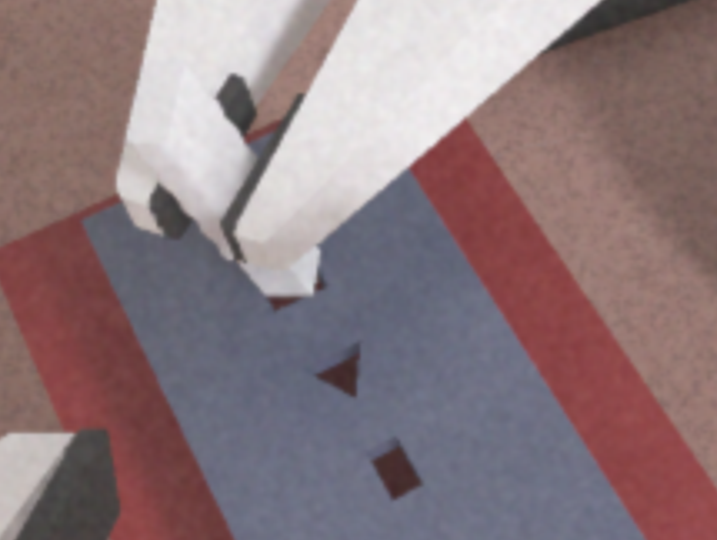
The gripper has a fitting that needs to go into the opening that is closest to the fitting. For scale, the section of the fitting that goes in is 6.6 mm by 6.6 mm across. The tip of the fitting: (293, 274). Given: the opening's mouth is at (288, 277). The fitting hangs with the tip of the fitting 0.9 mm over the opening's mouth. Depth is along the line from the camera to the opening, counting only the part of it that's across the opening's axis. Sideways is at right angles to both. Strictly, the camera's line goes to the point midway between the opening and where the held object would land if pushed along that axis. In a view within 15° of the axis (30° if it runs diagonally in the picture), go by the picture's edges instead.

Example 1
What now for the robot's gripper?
Tilt the fitting's top 9° right and 3° away from the camera, pivoting on its tip. Roll it 36° counterclockwise, as seen from its top. Shift the fitting 0.9 mm left. Then push it straight in.
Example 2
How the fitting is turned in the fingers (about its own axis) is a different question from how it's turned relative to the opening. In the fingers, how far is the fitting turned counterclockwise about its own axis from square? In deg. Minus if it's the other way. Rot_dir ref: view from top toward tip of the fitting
16
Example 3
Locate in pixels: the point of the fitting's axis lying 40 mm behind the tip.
(172, 120)
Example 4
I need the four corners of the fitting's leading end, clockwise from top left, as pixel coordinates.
(275, 252), (320, 252), (313, 296), (266, 296)
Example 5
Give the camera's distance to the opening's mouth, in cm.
20.7 cm
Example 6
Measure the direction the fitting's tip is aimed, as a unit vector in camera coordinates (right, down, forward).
[0.18, 0.38, 0.91]
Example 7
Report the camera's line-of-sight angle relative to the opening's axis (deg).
35°
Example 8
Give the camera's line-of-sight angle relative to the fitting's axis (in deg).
33°
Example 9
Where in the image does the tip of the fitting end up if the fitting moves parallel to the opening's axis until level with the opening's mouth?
(295, 277)
